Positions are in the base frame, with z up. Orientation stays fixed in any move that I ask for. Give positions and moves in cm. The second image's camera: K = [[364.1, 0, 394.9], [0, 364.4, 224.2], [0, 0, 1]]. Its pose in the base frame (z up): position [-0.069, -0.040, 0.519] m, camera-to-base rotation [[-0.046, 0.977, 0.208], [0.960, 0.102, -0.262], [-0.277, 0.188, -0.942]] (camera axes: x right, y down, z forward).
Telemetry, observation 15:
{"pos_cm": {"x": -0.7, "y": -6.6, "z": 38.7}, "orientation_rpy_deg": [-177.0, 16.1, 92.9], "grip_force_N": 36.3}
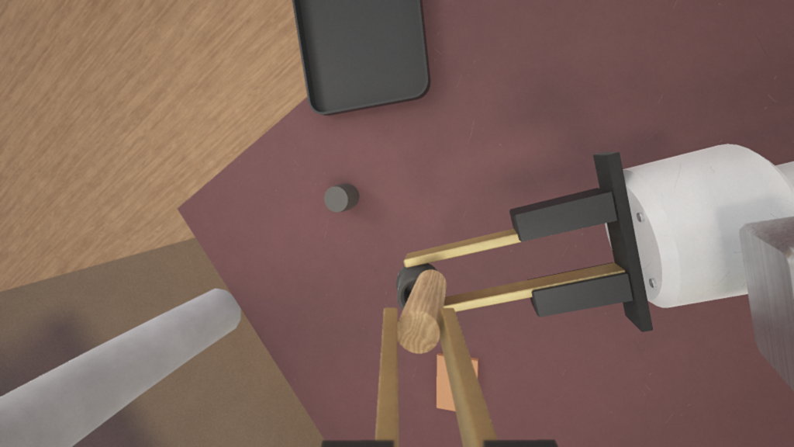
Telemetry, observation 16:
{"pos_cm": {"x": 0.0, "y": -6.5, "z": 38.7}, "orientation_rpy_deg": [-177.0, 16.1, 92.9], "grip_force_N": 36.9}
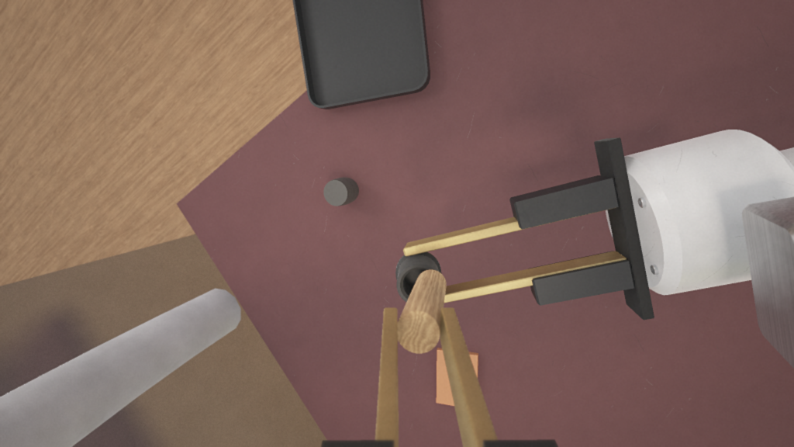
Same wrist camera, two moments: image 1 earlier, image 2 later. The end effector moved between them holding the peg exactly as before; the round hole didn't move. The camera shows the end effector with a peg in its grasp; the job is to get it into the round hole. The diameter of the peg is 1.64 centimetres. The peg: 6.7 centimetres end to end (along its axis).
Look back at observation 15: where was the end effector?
{"x": -0.7, "y": -6.6, "z": 38.7}
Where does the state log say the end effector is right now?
{"x": 0.0, "y": -6.5, "z": 38.7}
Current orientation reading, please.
[-177.0, 16.1, 92.9]
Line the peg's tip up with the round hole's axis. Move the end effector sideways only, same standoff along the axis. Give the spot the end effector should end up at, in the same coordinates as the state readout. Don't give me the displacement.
{"x": 0.2, "y": -7.2, "z": 38.9}
